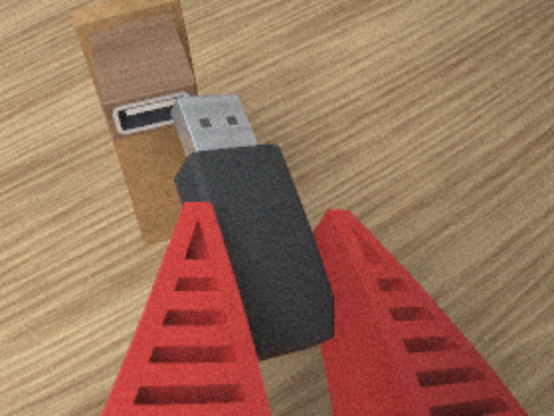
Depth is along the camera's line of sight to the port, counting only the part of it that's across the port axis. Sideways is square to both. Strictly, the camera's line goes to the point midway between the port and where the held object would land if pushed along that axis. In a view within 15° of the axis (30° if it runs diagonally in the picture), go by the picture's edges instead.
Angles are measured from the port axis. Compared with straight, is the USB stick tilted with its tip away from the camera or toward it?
It's tilted with its tip toward the camera.

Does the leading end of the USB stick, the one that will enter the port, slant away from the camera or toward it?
toward

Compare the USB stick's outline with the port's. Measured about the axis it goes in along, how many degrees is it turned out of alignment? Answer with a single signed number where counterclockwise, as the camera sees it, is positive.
-22 degrees

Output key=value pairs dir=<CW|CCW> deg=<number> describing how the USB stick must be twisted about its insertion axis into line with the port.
dir=CCW deg=22

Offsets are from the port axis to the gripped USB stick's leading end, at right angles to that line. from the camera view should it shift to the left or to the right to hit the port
to the left

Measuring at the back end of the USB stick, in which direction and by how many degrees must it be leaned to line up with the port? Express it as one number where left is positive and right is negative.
+4°

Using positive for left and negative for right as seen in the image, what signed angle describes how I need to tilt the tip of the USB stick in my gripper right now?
-4°

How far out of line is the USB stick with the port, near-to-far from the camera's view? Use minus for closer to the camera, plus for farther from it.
-1.9 mm

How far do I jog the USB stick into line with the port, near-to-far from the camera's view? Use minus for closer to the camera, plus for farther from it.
+1.9 mm
